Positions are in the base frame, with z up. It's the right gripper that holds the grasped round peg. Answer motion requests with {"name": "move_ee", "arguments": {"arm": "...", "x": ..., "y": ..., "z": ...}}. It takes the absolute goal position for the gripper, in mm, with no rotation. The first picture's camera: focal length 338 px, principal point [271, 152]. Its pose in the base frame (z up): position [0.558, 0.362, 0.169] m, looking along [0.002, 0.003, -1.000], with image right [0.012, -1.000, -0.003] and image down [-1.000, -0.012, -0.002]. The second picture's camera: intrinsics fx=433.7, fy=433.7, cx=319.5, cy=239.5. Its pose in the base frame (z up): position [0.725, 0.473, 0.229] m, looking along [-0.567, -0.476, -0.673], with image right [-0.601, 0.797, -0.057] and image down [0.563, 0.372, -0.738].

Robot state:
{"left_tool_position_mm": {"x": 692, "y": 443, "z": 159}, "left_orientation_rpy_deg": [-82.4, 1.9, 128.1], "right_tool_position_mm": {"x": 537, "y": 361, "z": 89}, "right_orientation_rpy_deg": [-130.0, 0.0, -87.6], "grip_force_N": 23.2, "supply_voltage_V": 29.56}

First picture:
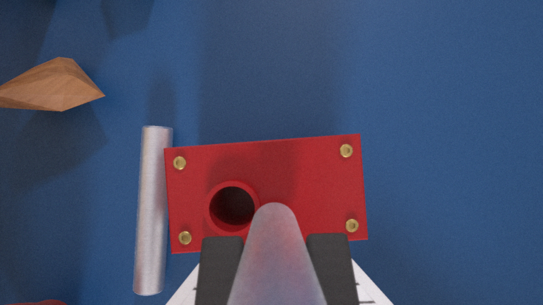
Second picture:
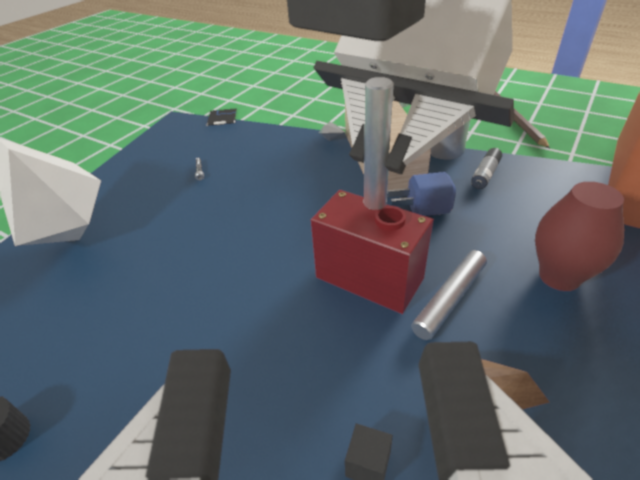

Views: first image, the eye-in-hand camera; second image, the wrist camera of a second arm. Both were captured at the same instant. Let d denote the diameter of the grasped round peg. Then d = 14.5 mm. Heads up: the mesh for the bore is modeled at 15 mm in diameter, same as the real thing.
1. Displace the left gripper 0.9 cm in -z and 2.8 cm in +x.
{"name": "move_ee", "arguments": {"arm": "left", "x": 720, "y": 443, "z": 150}}
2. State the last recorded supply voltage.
29.56 V
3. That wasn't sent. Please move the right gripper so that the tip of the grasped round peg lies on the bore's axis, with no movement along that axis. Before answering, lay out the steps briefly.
Now at {"x": 537, "y": 361, "z": 89}
Move by {"x": 5, "y": 14, "z": 0}
x: 537 + 5 = 542
y: 361 + 14 = 375
z: 89 + 0 = 89
=> {"name": "move_ee", "arguments": {"arm": "right", "x": 542, "y": 375, "z": 89}}
